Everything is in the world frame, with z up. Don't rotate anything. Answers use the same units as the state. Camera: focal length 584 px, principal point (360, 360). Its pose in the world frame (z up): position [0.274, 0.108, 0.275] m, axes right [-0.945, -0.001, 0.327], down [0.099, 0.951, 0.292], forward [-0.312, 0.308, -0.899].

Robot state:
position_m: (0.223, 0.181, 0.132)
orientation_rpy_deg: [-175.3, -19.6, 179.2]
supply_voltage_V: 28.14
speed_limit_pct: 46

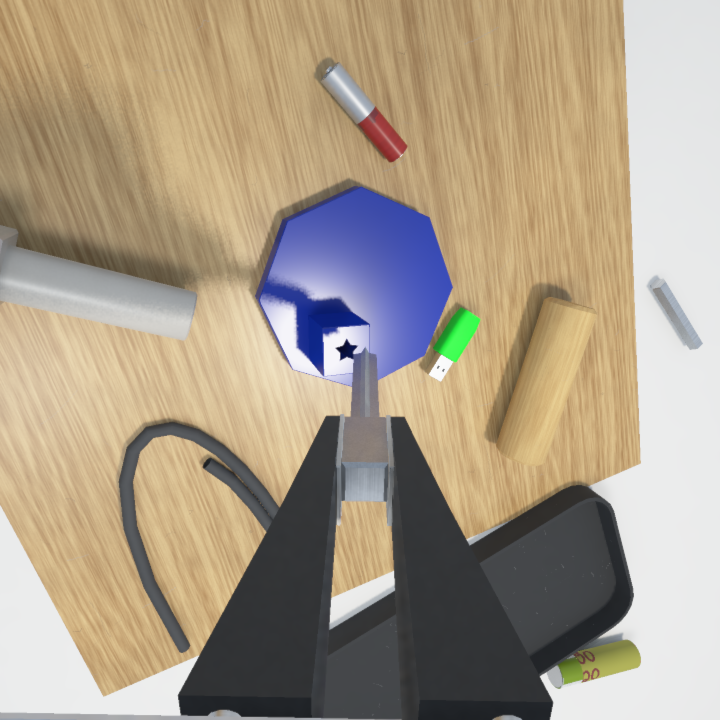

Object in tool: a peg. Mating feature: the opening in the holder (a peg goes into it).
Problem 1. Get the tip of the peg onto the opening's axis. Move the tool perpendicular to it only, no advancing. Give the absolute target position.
(0.223, 0.185, 0.132)
